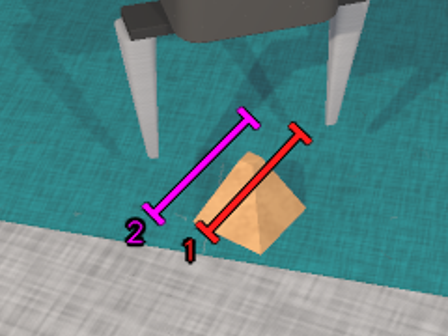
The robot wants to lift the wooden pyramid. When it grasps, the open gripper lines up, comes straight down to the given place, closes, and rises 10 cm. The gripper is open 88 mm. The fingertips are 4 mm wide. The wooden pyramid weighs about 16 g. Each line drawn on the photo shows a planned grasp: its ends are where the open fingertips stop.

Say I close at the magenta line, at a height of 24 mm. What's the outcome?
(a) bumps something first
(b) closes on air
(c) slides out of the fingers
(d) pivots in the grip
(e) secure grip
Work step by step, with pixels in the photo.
Open fingertips: (153, 214) and (248, 118)
Way in: clear.
Between the pads: nothing. They close 14 mm to the side of it.
Answer: b
